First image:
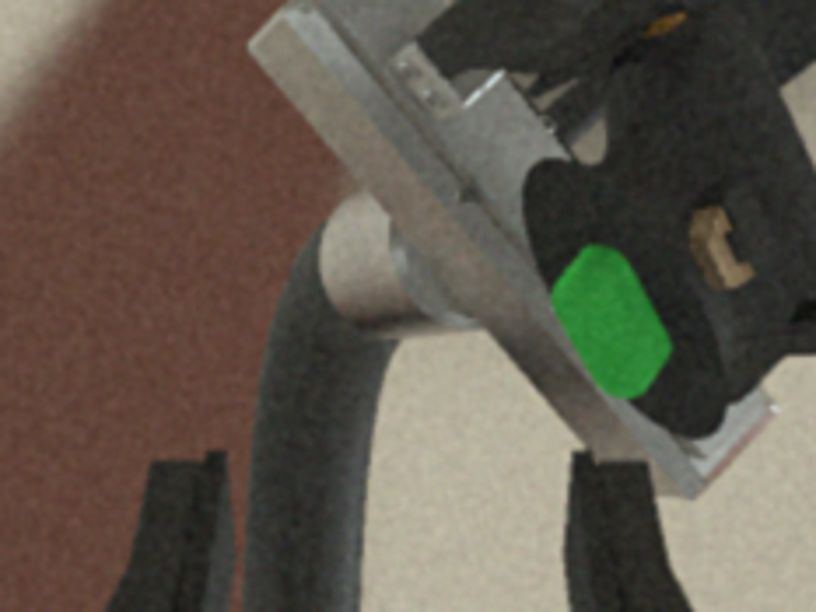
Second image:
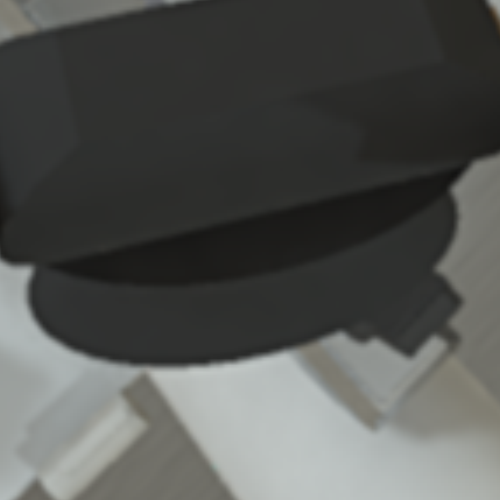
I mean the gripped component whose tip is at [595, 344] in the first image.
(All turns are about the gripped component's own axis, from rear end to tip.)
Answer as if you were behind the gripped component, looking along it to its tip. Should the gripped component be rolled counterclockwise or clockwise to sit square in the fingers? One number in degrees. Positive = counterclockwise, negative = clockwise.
-14.3

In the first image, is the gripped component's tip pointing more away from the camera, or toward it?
toward

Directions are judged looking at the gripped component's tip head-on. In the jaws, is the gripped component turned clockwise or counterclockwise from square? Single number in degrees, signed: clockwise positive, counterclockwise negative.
14.3

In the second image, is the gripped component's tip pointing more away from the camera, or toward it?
away
